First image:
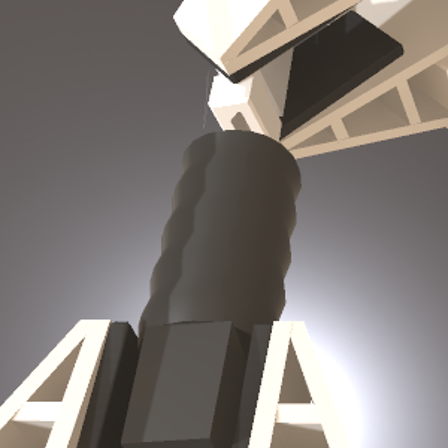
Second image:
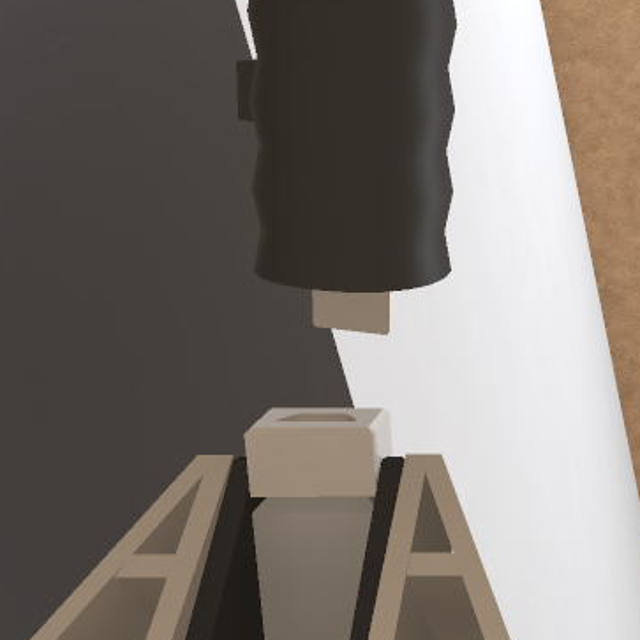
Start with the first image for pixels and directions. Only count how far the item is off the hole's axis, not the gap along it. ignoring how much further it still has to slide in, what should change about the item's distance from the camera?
make it farther
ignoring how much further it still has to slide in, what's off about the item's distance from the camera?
it's too close
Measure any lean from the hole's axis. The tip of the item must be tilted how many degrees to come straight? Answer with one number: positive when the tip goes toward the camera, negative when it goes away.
+5°
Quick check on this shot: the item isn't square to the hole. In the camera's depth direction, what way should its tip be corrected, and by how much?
Toward the camera, 5°
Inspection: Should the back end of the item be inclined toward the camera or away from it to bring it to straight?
The back end should be inclined 5° away from the camera.
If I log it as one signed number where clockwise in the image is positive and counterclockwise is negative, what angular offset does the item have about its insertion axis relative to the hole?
8°
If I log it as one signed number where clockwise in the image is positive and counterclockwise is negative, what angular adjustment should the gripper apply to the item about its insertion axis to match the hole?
-8°
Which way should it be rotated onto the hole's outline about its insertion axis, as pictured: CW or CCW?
CCW
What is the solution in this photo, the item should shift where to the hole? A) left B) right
A
